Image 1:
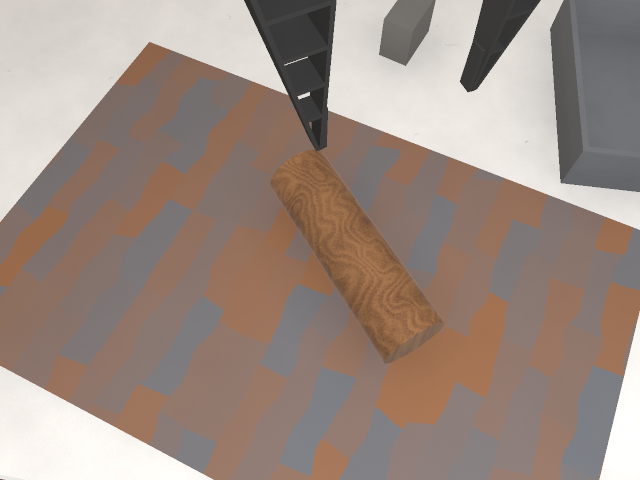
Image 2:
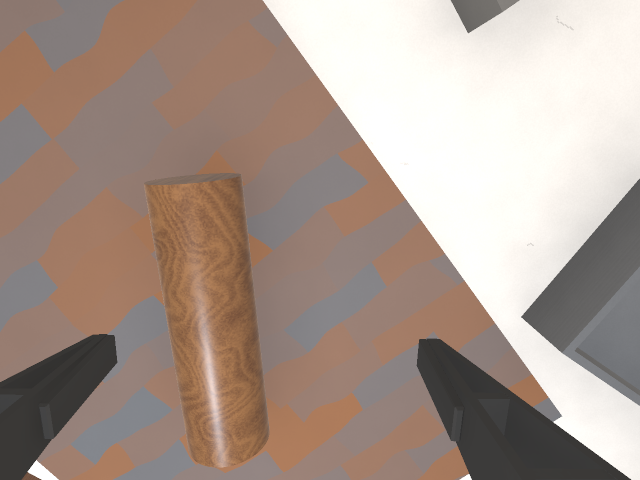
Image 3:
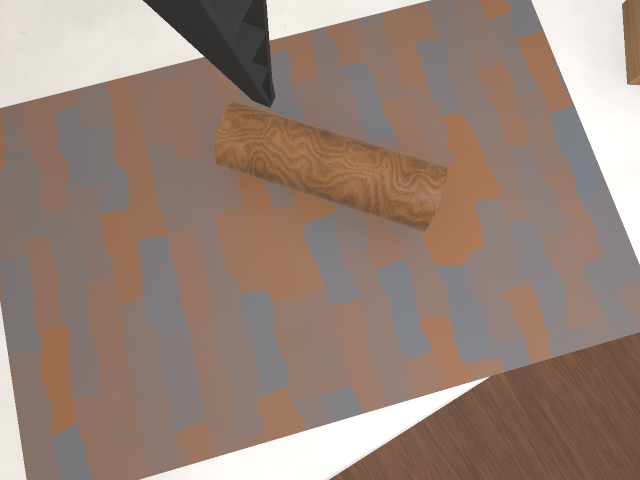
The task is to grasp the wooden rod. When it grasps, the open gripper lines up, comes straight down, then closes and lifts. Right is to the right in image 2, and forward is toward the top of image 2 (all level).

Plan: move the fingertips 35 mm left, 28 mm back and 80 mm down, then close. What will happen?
It's held firmly, and lifts cleanly.

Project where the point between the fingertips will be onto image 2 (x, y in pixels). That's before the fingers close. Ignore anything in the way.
[211, 318]
